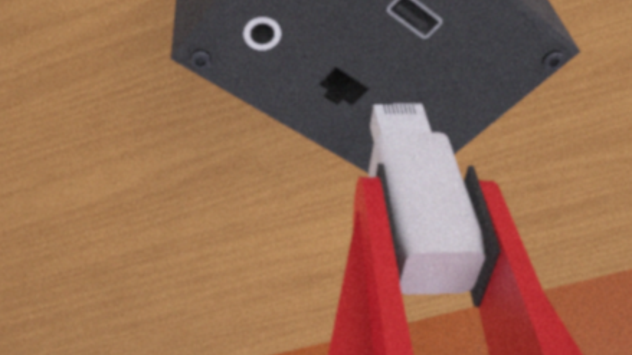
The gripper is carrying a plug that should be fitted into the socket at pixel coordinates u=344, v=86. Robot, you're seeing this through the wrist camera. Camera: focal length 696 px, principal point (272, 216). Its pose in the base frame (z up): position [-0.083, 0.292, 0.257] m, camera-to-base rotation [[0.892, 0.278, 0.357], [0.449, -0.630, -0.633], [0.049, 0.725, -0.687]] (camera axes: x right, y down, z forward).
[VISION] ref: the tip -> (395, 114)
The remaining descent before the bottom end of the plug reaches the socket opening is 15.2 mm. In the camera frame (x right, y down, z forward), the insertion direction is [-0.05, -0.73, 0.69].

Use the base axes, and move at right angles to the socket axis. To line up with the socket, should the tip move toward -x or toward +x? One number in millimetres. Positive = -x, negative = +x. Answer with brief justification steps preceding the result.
Move to the right ≈ -10.8 mm, along [0.73, 0.68, 0.00]
Move away from the viewer ≈ -0.8 mm, along [0.68, -0.73, 0.00]
x: -10.8 × 0.73 + -0.8 × 0.68 = -8.4 mm
Answer: 8.4
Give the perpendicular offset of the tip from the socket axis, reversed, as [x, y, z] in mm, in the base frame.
[-8.4, -6.8, 0.0]
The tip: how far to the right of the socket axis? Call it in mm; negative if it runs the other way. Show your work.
Tip at (395, 114), socket at (344, 86)
Gap along the axis ≈ 15.2 mm
Pushed straight in, it lands at (385, 78)
Its miss has a component of 42.3 px to the right
Scale that way ≈ 3.91 px/mm
Offset = 42.3 / 3.91 = 10.8 mm
Answer: 10.8
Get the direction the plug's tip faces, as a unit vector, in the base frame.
[0.00, -0.01, -1.00]
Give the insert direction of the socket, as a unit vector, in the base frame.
[0.00, 0.00, -1.00]
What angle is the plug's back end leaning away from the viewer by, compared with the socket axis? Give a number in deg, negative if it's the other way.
0
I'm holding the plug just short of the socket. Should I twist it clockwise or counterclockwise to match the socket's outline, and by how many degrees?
Clockwise, 36 degrees.
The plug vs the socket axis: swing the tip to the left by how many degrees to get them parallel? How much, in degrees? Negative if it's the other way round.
0
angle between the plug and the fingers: 4°
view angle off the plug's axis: 40°
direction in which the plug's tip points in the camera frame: [-0.06, -0.72, 0.69]
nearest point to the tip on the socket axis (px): (351, 123)
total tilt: 0°
